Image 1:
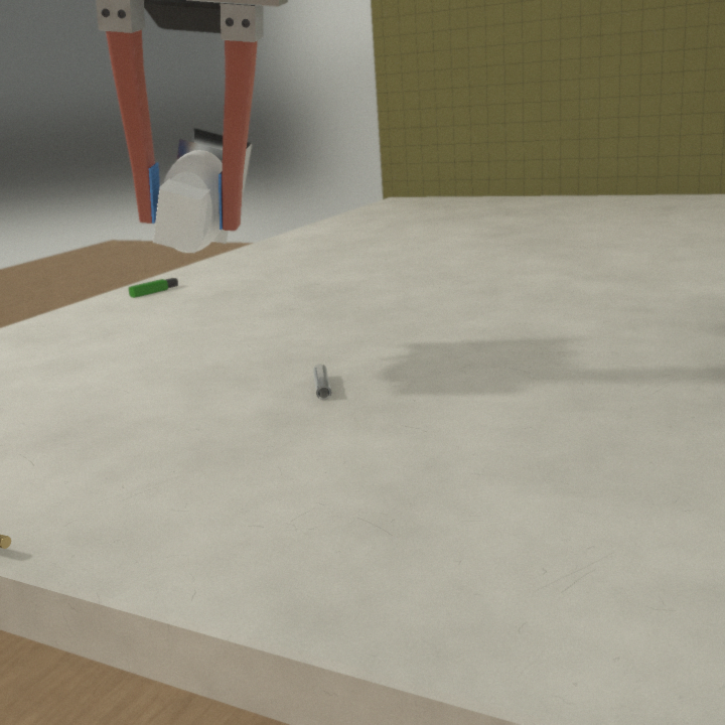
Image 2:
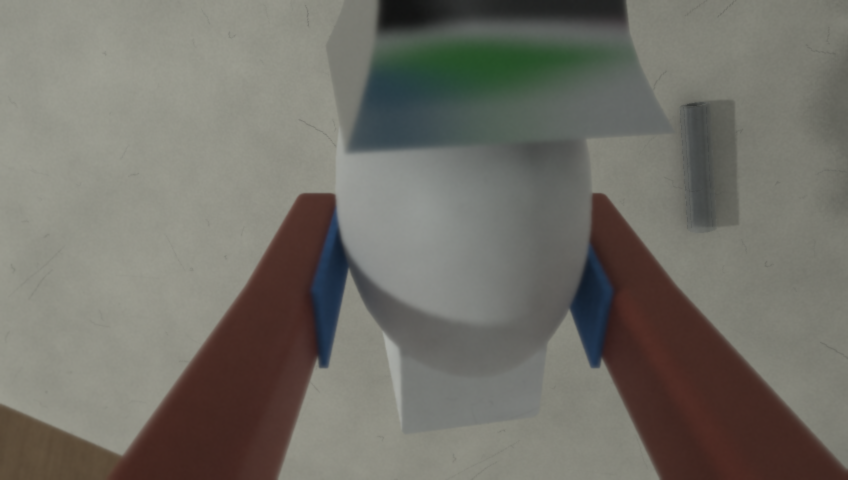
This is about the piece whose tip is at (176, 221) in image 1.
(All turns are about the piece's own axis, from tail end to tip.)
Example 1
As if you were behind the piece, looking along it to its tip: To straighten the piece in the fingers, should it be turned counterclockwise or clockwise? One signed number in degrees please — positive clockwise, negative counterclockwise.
10
